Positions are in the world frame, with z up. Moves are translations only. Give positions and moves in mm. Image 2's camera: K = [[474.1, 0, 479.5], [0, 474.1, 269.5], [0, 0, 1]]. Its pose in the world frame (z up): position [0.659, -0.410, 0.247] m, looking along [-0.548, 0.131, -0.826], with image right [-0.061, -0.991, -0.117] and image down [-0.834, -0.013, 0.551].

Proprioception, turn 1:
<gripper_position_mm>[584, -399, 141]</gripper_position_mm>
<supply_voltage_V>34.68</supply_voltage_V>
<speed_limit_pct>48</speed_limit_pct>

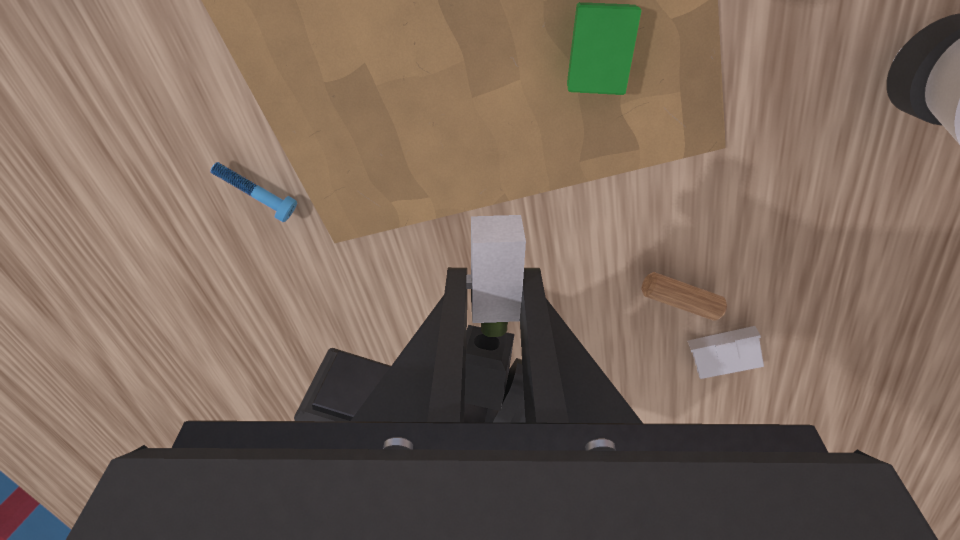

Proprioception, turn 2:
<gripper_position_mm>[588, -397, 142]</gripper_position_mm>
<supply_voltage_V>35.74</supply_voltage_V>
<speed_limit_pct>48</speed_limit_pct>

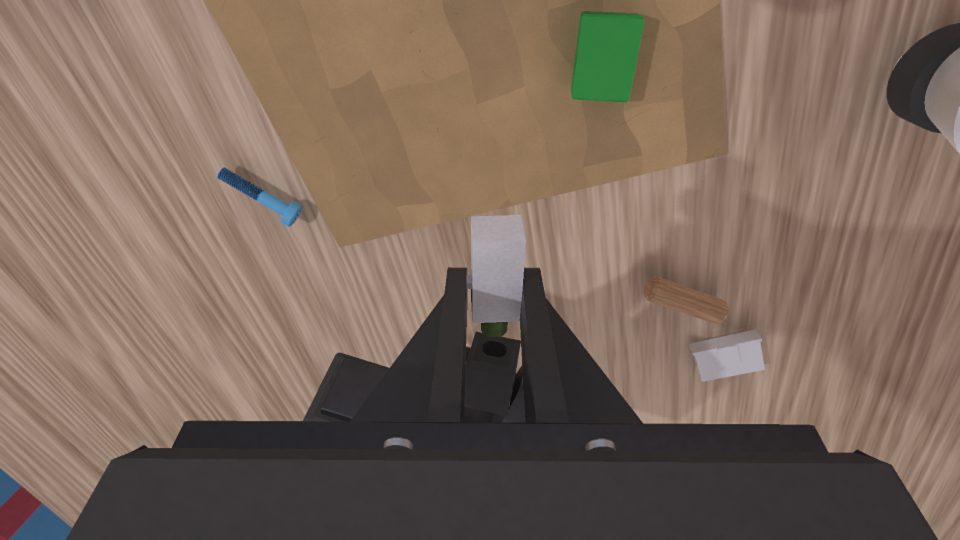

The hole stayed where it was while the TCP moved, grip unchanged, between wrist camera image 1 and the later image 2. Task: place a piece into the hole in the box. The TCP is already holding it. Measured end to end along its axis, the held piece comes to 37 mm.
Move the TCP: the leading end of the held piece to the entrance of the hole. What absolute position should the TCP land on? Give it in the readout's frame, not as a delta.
[576, -396, 137]
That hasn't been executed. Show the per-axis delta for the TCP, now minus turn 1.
[4, 2, 1]
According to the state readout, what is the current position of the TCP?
[588, -397, 142]
